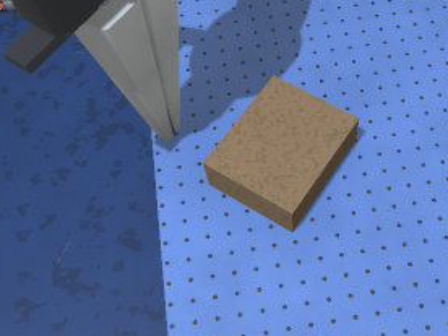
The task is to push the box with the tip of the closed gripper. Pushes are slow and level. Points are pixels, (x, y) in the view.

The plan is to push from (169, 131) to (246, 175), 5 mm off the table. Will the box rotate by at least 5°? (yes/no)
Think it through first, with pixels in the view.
In the view, it goes mostly right.
The center of mass is at (283, 152). Projected to the push's height, it's at (283, 158).
The push's line passes below the center of mass.
Pushing right, below the center of mass, turns it counterclockwise.
Answer: yes
